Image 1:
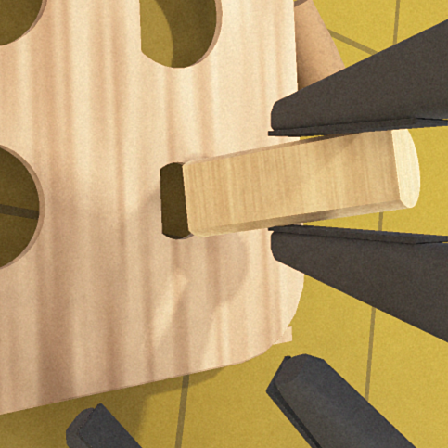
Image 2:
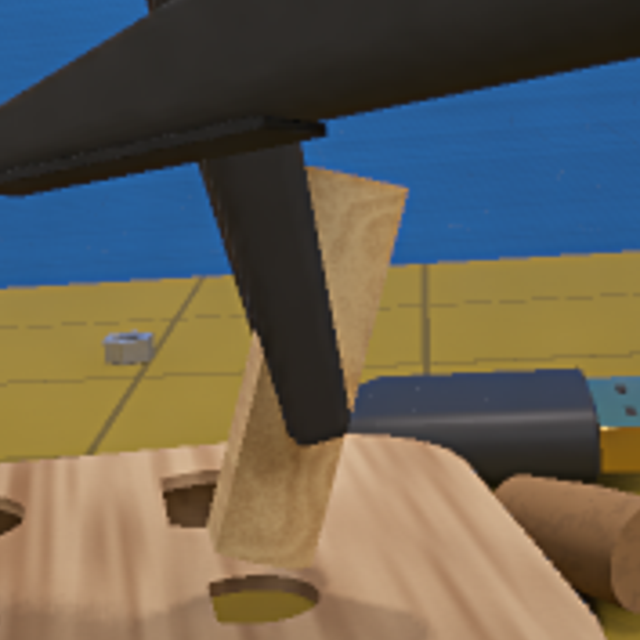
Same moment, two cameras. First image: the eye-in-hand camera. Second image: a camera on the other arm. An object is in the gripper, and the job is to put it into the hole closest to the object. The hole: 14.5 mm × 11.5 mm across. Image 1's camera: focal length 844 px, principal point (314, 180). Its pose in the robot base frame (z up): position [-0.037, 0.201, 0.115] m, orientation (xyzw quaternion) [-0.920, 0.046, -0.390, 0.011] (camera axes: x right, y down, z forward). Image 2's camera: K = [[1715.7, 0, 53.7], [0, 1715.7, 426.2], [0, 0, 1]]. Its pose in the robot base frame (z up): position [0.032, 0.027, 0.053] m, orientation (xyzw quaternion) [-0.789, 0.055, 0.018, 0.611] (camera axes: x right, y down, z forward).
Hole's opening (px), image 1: (179, 200)
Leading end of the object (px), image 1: (198, 198)
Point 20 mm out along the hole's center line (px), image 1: (250, 196)
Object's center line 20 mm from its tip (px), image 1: (295, 182)
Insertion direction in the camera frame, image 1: [-0.72, 0.06, 0.70]
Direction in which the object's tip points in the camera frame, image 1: [-0.89, 0.15, 0.43]
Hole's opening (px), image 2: (251, 598)
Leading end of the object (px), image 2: (247, 547)
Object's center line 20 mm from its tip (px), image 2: (293, 363)
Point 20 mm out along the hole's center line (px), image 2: (239, 417)
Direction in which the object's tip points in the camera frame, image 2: [-0.22, 0.96, 0.16]
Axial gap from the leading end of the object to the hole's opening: 5.7 mm
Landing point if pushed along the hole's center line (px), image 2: (251, 598)
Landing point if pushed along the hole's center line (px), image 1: (179, 199)

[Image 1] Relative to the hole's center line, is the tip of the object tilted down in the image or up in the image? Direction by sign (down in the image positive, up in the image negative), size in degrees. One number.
+4.6

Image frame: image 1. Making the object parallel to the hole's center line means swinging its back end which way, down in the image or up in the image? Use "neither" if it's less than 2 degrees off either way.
Down

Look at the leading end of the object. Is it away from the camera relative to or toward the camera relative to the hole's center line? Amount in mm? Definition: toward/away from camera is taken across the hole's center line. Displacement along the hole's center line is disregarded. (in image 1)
0.1 mm toward

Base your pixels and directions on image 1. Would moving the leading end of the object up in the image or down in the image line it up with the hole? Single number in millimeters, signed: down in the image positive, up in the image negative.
+0.2

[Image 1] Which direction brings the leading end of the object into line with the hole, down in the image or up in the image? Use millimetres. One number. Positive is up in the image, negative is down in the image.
-0.2

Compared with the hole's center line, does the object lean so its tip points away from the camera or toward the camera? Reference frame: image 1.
Toward

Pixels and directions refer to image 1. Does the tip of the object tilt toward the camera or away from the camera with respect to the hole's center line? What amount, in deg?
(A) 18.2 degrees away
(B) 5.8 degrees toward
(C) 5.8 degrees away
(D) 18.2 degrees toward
D

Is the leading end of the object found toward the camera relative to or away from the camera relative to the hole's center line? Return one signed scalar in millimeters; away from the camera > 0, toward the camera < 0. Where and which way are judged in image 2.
+0.2
